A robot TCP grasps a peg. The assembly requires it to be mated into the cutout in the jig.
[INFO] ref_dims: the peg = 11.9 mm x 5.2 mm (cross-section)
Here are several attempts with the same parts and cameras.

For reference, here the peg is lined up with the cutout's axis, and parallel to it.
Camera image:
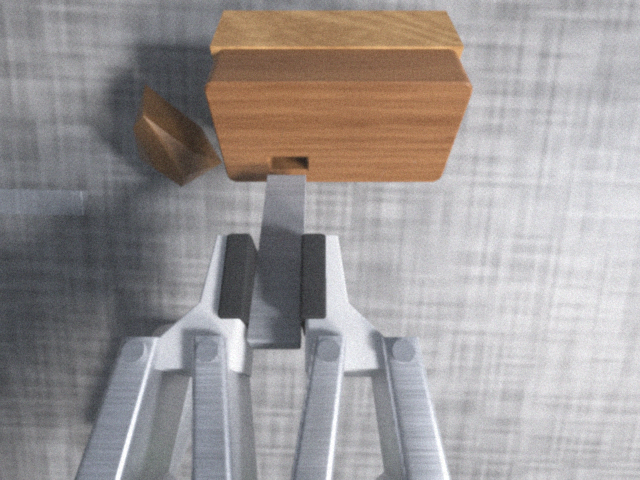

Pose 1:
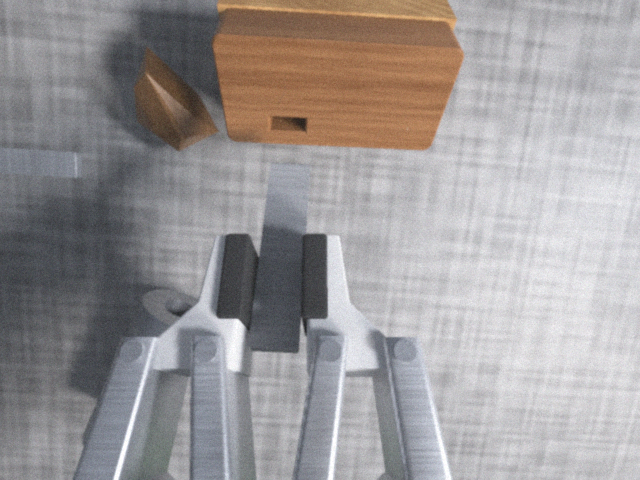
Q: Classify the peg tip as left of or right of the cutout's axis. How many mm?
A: 2.1 mm right
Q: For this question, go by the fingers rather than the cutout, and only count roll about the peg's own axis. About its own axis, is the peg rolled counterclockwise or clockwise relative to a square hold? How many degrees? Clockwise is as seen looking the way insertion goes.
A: 3° clockwise
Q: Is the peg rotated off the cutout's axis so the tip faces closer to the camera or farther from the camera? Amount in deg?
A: 11° closer
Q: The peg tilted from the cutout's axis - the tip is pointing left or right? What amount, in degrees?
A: 1° right
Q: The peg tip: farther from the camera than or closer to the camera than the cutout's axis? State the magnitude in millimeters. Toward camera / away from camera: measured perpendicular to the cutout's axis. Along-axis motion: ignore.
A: 0.9 mm closer
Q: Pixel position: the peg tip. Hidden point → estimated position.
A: (290, 167)
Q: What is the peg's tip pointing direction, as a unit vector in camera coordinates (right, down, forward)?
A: [0.04, -0.90, 0.44]

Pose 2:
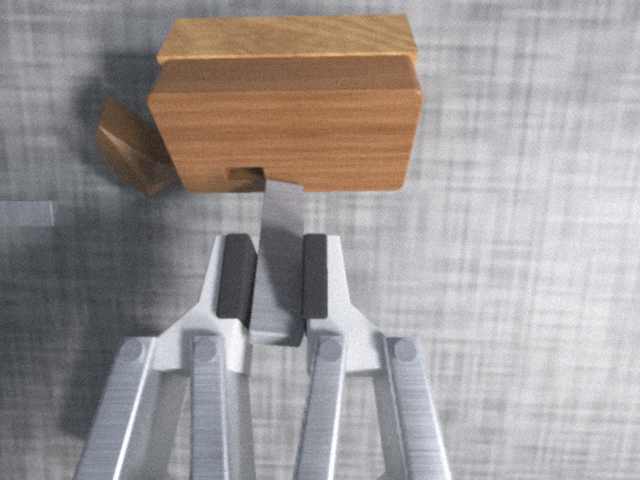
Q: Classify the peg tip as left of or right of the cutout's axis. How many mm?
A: 13.2 mm right
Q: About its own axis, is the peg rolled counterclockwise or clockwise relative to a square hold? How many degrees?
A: 13° clockwise
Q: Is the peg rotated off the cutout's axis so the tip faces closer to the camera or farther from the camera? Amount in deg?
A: 7° farther
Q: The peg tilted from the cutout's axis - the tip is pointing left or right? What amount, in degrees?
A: 0°
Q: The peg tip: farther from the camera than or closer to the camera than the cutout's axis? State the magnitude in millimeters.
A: 0.5 mm farther
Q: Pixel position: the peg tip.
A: (284, 187)
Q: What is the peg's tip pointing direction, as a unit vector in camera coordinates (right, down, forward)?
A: [-0.03, -0.72, 0.69]

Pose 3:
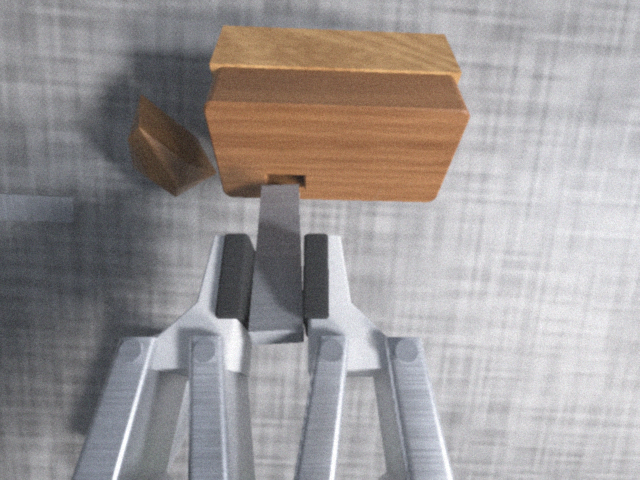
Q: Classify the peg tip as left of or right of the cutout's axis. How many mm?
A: 1.2 mm left
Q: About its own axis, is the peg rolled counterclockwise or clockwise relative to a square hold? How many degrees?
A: 0°
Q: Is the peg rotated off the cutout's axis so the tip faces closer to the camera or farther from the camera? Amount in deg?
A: 9° farther
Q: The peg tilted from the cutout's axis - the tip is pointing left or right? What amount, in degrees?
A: 2° left
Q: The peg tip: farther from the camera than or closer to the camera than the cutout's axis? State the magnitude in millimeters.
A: 0.9 mm farther
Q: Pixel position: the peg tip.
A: (280, 190)
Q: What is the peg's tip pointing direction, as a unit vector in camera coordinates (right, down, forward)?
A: [-0.06, -0.70, 0.71]

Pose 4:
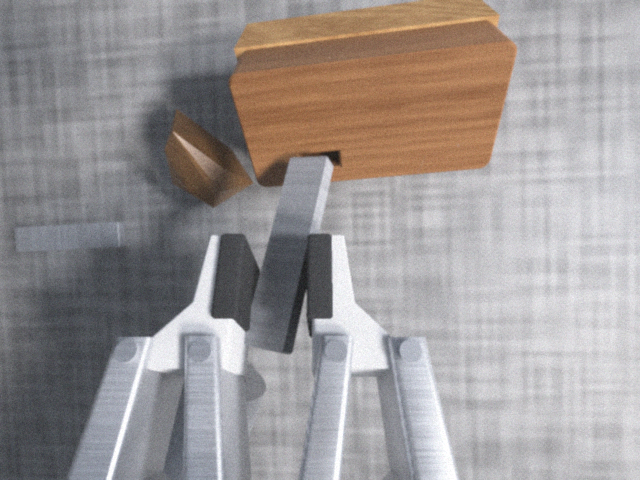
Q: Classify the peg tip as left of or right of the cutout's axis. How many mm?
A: 2.3 mm left
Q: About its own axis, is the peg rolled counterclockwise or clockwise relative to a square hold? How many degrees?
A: 23° counterclockwise
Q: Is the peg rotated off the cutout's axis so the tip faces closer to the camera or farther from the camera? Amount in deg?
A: 28° closer
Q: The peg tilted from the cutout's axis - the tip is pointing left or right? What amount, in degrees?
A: 10° right
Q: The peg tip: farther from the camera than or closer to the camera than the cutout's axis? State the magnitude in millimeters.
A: 3.4 mm closer
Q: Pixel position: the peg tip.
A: (312, 160)
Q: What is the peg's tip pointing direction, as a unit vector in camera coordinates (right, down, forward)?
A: [0.20, -0.93, 0.29]

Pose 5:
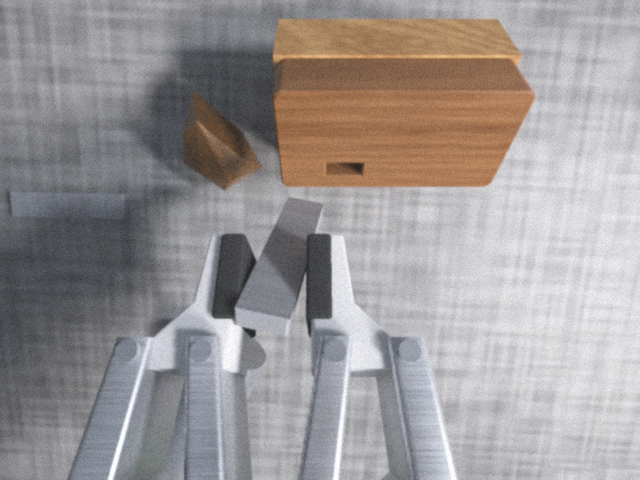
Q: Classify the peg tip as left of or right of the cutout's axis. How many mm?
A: 13.1 mm left
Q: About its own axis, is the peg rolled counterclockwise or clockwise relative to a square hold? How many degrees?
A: 9° clockwise
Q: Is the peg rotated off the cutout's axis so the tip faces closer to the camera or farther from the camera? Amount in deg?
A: 20° farther
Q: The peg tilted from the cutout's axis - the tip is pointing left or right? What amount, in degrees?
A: 8° right
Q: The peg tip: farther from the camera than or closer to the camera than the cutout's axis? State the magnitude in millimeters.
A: 7.1 mm farther
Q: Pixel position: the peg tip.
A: (305, 206)
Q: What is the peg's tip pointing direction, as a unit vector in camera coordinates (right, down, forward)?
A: [0.14, -0.54, 0.83]

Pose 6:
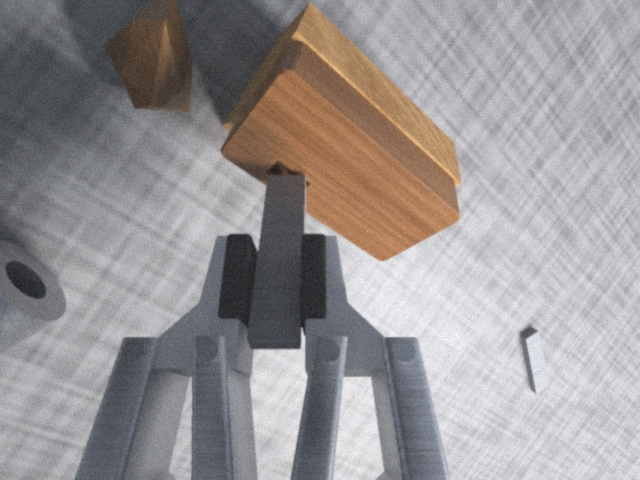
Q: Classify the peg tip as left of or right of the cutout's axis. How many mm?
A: 0.0 mm
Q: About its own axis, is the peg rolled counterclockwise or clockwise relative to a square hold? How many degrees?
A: 0°
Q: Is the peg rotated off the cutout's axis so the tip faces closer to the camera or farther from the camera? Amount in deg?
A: 2° closer
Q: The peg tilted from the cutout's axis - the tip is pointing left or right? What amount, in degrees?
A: 8° left
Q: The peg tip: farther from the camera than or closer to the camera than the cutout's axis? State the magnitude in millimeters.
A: 0.0 mm
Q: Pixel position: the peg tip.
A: (287, 179)
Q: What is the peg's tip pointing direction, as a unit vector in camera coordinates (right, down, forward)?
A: [0.00, -0.80, 0.60]

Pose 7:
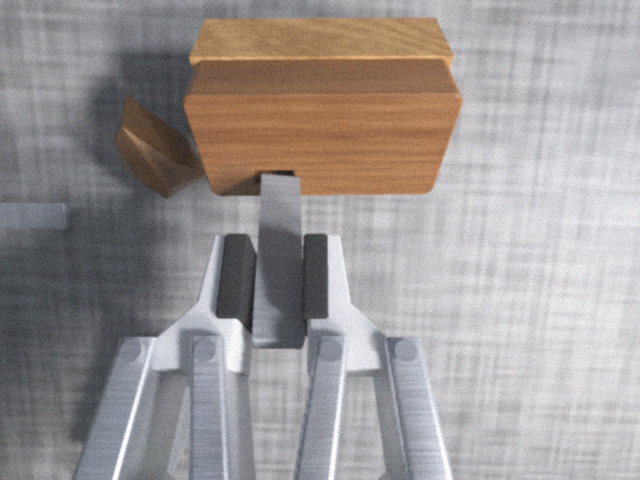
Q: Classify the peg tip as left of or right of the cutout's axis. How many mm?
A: 2.1 mm right
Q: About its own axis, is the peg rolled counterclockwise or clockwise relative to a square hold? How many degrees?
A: 10° clockwise
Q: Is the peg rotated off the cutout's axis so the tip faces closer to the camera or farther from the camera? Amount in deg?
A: 1° farther
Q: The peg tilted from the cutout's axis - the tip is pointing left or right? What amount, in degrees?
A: 2° left
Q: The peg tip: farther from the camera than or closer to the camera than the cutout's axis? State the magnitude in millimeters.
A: 0.4 mm farther
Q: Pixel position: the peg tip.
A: (280, 180)
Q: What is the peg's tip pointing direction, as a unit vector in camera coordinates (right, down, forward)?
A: [-0.06, -0.79, 0.61]
